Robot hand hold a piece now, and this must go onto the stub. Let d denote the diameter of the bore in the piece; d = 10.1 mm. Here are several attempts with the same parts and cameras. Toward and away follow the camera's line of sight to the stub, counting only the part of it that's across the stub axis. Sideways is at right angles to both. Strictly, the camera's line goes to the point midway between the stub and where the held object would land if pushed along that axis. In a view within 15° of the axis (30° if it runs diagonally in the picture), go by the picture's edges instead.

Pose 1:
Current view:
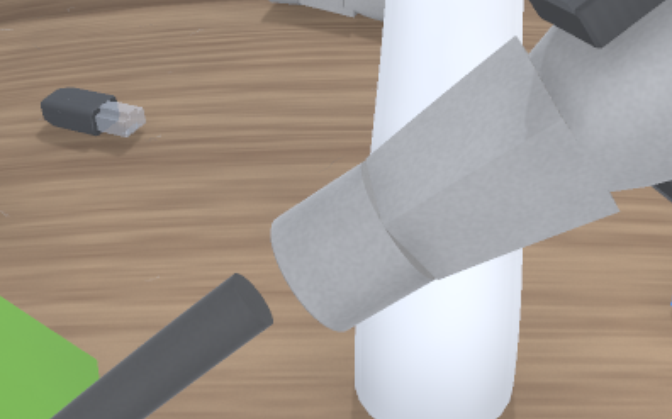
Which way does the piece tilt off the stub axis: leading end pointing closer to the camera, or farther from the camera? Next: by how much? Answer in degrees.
Farther, 9.3 degrees

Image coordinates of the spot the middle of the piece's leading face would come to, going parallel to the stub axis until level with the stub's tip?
[256, 314]

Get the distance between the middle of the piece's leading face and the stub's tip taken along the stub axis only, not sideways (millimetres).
11 mm

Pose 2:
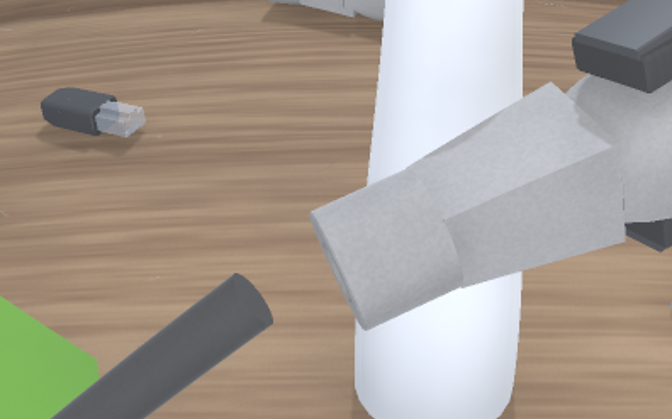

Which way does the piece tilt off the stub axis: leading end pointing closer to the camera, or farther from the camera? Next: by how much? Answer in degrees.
Closer, 14.1 degrees

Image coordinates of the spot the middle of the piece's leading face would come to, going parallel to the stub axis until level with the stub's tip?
[265, 323]

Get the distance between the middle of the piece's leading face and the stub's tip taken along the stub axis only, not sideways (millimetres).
14 mm

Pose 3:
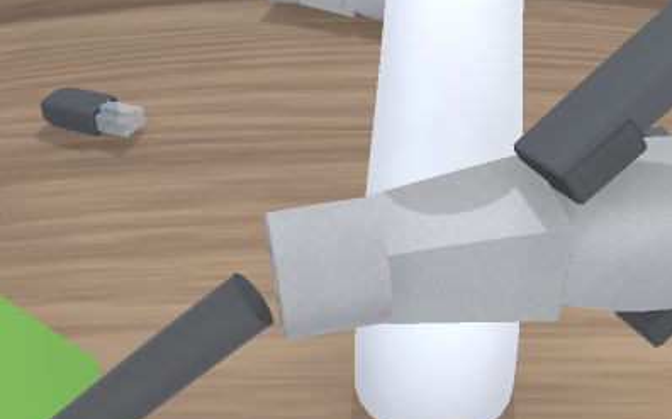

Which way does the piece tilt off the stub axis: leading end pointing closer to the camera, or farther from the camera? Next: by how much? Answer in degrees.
Closer, 16.5 degrees

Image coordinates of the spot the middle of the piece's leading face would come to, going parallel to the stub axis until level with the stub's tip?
[248, 295]

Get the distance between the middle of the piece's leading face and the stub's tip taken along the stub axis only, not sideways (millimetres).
5 mm

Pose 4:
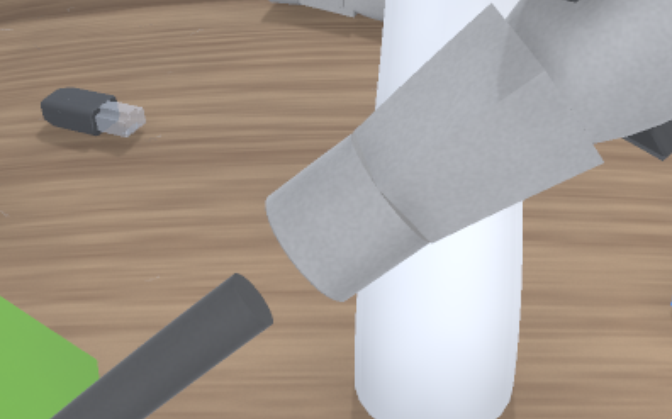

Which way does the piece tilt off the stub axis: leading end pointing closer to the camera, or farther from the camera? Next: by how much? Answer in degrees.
Farther, 5.9 degrees

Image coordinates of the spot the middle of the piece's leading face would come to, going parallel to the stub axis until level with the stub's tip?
[246, 292]

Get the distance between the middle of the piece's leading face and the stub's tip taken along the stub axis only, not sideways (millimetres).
12 mm

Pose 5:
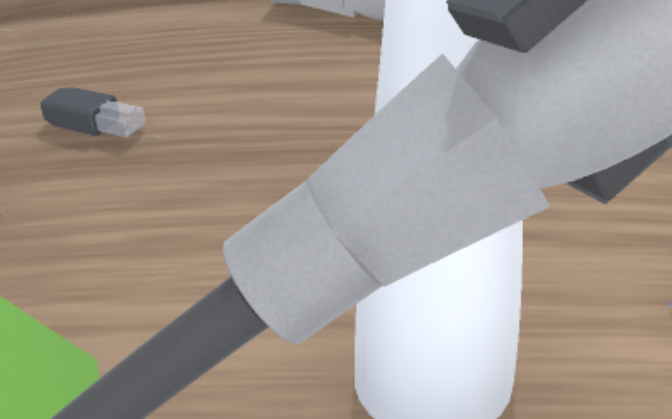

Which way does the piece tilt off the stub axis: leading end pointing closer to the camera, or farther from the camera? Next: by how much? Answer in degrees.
0.0 degrees

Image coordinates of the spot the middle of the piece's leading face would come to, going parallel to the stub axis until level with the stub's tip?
[253, 299]

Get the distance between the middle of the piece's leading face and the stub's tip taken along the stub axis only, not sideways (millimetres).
2 mm

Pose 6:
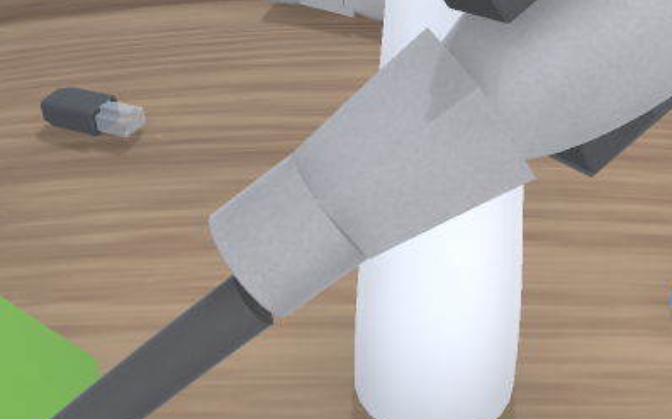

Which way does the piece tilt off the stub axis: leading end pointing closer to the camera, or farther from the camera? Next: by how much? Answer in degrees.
0.0 degrees

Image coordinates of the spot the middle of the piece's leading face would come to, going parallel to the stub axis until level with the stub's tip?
[236, 274]

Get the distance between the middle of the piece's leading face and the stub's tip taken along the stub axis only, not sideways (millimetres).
2 mm

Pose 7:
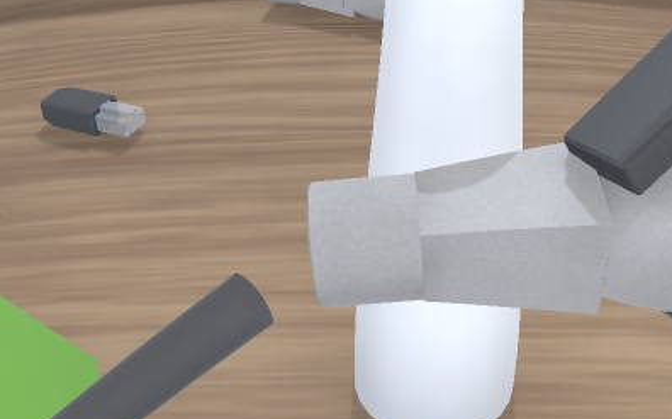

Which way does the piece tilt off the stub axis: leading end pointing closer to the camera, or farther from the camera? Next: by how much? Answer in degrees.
Closer, 4.4 degrees

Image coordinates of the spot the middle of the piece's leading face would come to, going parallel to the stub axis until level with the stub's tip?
[254, 290]

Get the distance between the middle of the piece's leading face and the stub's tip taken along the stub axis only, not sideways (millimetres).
12 mm

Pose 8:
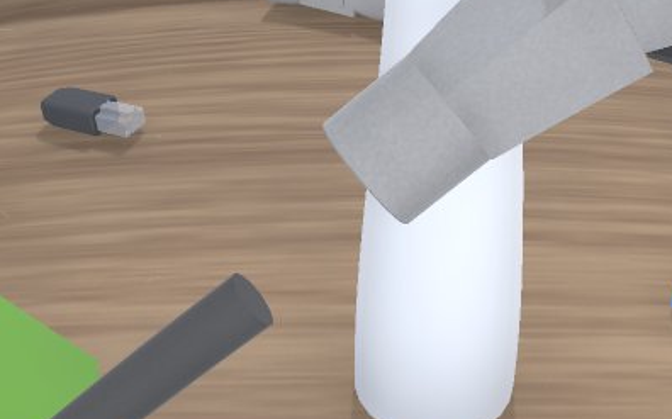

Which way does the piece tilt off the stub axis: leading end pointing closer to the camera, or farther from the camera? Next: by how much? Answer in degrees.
Farther, 0.9 degrees

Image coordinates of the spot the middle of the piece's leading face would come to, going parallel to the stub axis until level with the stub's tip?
[233, 270]

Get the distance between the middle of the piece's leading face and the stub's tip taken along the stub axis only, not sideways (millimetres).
25 mm
